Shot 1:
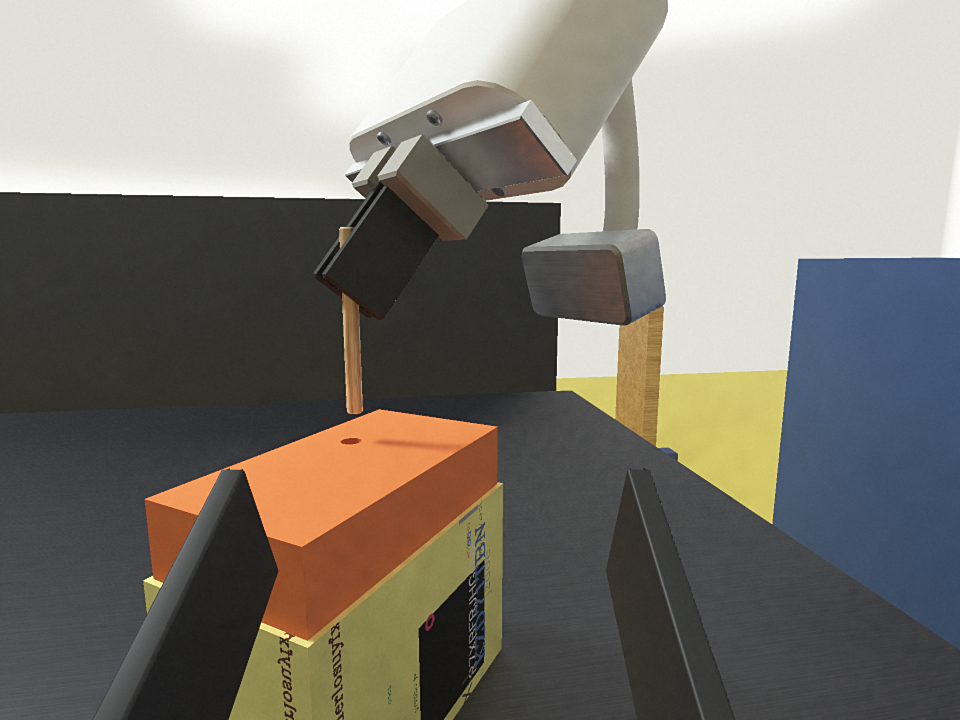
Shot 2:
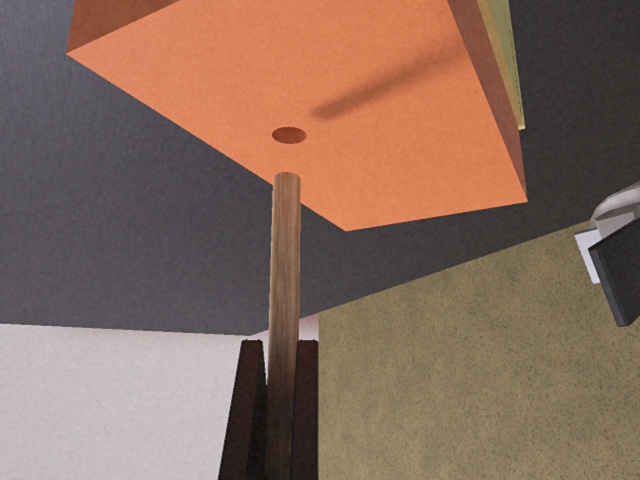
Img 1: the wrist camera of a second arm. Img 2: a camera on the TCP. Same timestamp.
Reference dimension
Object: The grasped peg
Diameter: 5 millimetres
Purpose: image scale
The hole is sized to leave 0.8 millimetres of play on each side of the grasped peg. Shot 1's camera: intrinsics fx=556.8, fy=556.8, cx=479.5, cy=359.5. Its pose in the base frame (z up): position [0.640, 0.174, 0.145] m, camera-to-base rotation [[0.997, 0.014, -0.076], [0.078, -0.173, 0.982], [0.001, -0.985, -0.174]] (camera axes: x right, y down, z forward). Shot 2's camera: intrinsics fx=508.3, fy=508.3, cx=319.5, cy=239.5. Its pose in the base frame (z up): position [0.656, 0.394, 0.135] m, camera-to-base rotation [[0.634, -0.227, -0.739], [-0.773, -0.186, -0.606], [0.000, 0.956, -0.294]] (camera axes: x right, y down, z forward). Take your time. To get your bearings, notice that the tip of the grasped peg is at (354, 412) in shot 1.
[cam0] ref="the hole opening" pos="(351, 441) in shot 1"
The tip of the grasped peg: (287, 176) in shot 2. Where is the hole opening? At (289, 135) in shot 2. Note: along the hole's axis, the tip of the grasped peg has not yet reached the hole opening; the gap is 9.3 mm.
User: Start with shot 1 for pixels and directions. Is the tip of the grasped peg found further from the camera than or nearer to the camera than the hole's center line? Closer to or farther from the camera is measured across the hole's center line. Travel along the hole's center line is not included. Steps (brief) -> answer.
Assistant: Shot 1: tip at (354, 412), hole at (351, 441)
Shot 2: tip at (287, 176), hole at (289, 135)
Let g be the gap along the axis, d the offset away from shot 1's camera, and s the offset to the right in shot 1
s ≈ 1.6 mm
In shot 1 it looks 9.1 mm out along the axis: 0.95 g + 0.31 d = 9.1
In shot 2 it looks -0.3 mm across the axis (right is positive): -0.95 d + 0.31 s = -0.3
Solving: g = 9.3 mm, d = 0.8 mm
So: further
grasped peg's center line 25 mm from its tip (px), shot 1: (351, 335)
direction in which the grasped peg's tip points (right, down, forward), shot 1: [0.00, 0.98, 0.17]
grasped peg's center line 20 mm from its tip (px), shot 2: (284, 284)
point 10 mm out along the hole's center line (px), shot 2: (288, 184)
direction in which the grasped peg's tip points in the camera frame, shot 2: [0.00, -0.96, 0.29]
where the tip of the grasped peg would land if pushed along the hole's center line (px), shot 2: (287, 131)
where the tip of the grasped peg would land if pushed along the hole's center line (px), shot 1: (356, 440)

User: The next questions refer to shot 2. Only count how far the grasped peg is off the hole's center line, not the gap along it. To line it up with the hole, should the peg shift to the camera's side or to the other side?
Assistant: the other side
